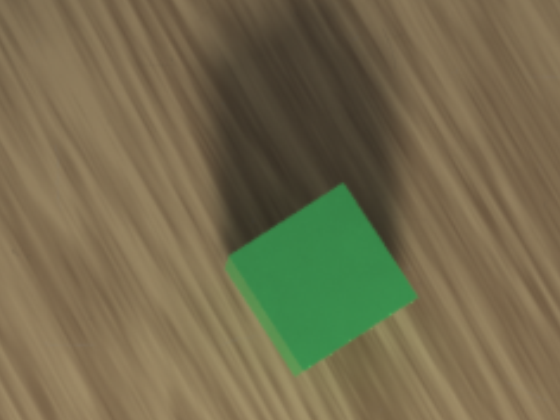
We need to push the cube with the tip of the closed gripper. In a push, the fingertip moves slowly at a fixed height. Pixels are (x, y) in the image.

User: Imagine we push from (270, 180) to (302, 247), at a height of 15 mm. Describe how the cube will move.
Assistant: It slides along with almost no turn.
